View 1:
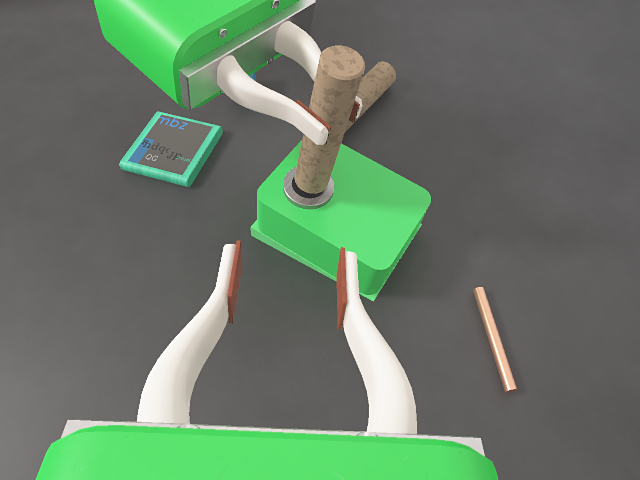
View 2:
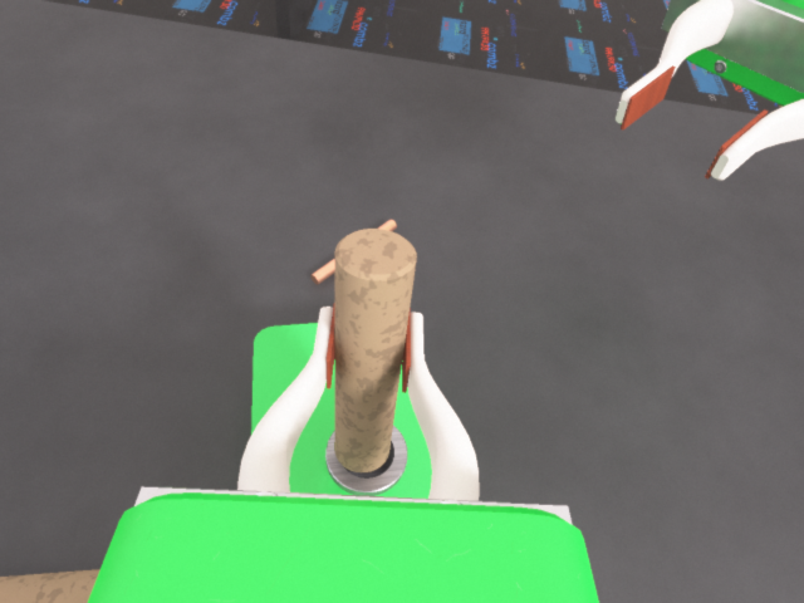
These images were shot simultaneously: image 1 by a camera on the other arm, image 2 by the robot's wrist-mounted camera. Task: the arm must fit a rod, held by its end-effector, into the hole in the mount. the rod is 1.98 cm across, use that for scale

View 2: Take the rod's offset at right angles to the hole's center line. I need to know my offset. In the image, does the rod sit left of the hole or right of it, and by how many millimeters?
Left of it, 1.9 mm
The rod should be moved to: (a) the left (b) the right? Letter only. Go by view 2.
b
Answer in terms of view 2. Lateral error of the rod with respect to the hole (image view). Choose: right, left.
Left
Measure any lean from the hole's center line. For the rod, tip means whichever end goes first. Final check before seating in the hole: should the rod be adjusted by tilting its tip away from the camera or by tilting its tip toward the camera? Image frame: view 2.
It should be adjusted by tilting its tip 4.9° away from the camera.
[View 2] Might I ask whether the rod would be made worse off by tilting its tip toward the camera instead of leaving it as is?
Yes
